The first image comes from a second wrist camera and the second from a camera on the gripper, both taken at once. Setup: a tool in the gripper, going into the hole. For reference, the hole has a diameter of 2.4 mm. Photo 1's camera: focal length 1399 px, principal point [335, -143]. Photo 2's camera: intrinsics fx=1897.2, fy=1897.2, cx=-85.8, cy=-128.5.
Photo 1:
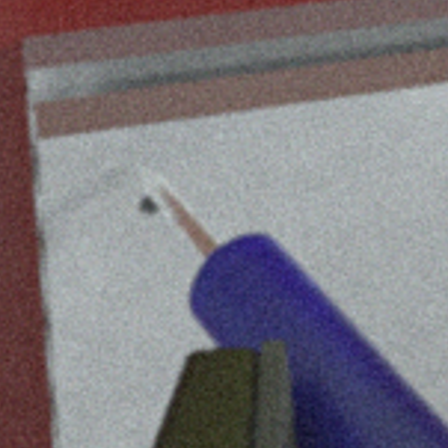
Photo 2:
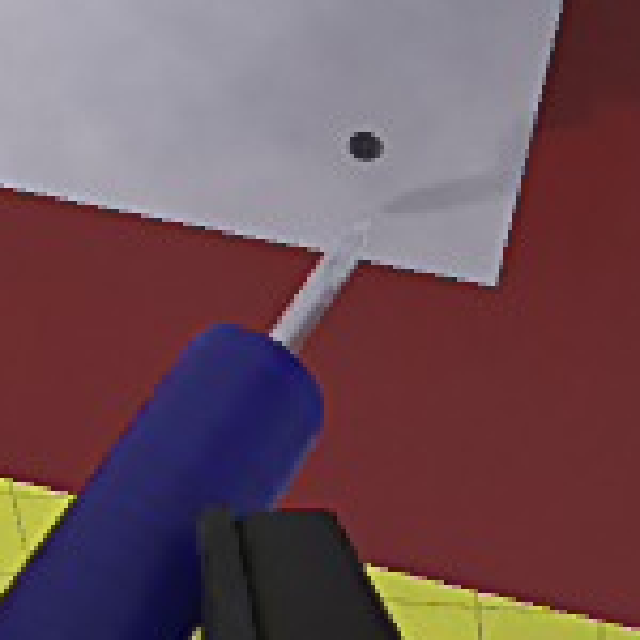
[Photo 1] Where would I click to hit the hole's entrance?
[150, 205]
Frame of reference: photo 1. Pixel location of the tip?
[140, 167]
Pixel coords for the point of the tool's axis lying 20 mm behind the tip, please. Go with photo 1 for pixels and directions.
[246, 291]
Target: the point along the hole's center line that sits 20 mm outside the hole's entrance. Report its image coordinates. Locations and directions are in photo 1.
[188, 356]
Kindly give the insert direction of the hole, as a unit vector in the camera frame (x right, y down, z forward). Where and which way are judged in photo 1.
[-0.27, -0.42, 0.87]
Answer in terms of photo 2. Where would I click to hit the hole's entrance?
[365, 146]
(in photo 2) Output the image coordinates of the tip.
[367, 220]
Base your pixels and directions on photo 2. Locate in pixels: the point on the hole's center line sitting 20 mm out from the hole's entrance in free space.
[340, 346]
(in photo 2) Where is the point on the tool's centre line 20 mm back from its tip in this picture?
[242, 403]
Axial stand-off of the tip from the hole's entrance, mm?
1 mm
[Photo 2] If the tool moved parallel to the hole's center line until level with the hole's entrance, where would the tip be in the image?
[368, 212]
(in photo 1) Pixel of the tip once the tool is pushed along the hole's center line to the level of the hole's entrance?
[139, 161]
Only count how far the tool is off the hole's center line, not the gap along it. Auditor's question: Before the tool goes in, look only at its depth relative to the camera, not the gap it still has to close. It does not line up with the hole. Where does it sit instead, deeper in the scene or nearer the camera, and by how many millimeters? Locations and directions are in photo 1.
Nearer the camera, 5 mm
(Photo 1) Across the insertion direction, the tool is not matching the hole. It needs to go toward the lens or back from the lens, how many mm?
Back from the lens, 5 mm.
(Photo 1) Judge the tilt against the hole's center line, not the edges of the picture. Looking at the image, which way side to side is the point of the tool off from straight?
Left
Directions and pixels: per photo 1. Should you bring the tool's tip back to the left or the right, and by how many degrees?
The right, 17°
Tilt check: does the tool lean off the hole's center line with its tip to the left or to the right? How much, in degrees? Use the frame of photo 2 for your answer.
Right, 17 deg
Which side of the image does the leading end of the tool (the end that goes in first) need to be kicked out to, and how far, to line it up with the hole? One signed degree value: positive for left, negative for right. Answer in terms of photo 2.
17°
